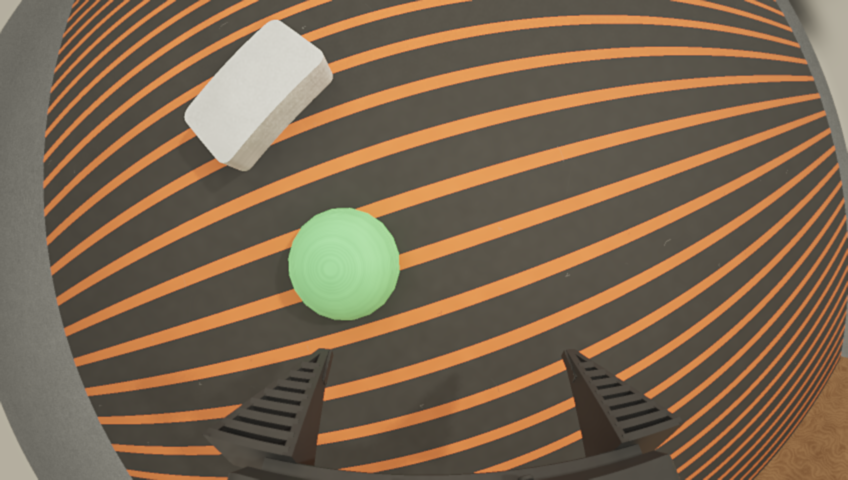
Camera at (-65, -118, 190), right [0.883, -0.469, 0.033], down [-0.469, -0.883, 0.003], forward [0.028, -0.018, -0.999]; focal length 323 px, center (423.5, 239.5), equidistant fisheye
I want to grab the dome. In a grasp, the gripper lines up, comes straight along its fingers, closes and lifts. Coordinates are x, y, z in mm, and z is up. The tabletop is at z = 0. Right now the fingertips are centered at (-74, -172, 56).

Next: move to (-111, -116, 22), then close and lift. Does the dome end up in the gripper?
No
